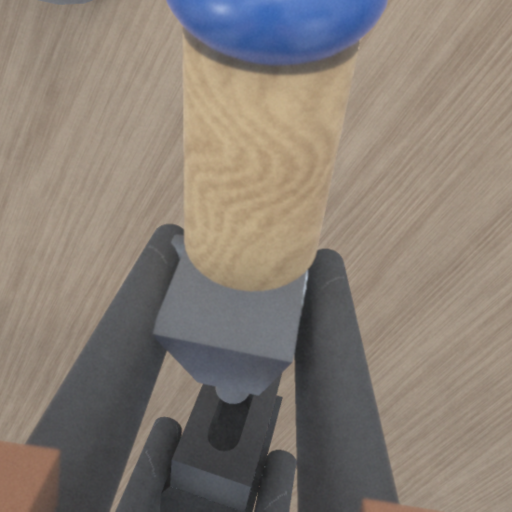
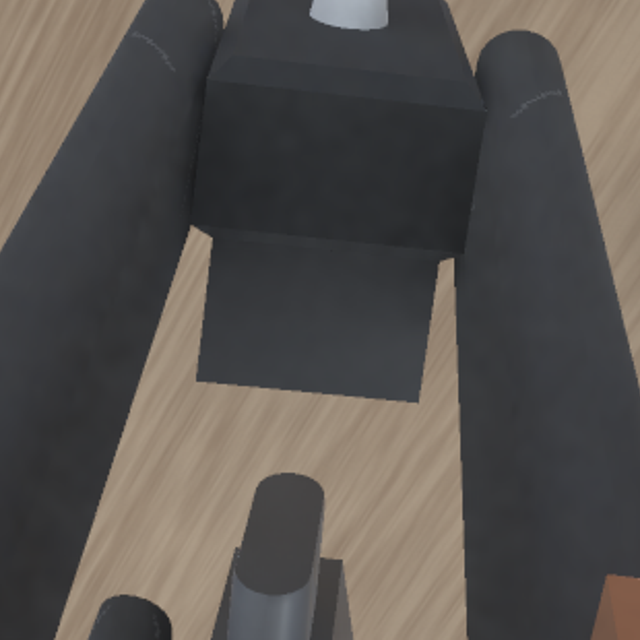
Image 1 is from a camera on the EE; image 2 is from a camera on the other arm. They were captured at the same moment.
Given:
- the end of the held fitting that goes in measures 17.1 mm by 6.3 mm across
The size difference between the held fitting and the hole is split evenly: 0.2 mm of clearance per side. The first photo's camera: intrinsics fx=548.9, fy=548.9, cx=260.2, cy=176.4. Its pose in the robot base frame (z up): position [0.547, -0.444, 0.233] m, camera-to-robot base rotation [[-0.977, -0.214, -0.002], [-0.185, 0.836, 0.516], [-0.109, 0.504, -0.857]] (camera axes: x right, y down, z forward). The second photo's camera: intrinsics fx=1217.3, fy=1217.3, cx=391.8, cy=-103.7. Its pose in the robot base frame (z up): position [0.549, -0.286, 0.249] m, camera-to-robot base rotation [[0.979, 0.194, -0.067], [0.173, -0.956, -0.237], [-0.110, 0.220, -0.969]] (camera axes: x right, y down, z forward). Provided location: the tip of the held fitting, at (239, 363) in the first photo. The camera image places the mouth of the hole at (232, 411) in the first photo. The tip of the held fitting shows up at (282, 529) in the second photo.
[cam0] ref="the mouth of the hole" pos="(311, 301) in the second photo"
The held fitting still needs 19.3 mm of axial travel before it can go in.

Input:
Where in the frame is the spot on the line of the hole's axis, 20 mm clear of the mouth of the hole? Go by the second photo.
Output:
(282, 521)

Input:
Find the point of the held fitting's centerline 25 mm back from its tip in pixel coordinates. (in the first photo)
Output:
(247, 273)

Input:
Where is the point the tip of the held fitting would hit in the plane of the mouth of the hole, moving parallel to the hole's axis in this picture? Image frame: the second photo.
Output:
(310, 312)

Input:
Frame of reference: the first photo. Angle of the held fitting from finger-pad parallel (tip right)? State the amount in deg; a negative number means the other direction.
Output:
+2.4

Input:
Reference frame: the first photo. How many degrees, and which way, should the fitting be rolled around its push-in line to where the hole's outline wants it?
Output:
5.3° clockwise.

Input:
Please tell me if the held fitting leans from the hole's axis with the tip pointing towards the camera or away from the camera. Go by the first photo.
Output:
away

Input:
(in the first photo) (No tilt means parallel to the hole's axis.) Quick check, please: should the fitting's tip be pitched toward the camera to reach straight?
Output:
Yes

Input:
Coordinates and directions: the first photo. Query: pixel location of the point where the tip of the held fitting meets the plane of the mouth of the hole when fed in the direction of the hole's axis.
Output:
(229, 419)

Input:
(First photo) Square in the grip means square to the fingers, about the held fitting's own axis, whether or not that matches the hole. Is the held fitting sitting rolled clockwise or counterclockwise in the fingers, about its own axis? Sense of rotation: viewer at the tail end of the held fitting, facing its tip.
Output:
clockwise

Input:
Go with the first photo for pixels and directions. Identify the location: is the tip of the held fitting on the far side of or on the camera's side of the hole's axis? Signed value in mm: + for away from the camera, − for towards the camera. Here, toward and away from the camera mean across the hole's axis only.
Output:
-1.9

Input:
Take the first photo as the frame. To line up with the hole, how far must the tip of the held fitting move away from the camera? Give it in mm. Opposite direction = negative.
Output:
+1.9

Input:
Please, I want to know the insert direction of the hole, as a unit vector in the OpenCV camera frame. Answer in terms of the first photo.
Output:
[-0.12, 0.80, 0.59]

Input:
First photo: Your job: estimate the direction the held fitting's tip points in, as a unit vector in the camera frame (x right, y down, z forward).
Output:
[-0.08, 0.78, 0.62]

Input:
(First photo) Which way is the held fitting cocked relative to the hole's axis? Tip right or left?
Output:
right

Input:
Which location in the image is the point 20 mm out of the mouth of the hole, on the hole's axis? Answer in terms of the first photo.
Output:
(242, 352)

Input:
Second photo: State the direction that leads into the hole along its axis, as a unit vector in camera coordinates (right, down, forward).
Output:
[0.13, -0.98, -0.15]

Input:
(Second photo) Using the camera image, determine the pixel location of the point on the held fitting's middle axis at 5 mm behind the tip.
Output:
(276, 585)
